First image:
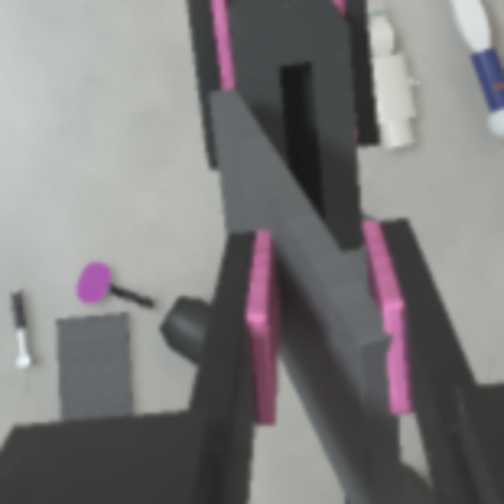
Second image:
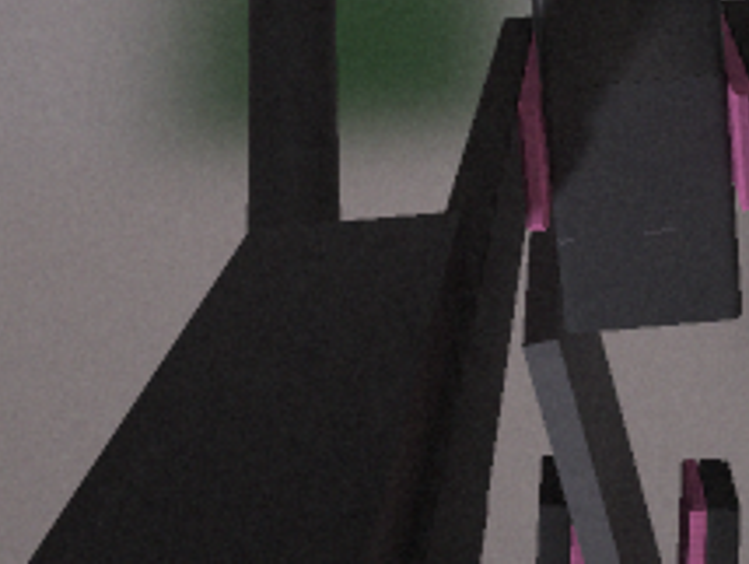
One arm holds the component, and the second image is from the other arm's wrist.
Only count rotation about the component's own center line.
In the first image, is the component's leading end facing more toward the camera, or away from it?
away

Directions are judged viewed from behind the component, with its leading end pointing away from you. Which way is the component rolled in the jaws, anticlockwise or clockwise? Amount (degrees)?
0°

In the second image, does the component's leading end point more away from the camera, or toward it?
toward

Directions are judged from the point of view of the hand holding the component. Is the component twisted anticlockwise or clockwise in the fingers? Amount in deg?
0°
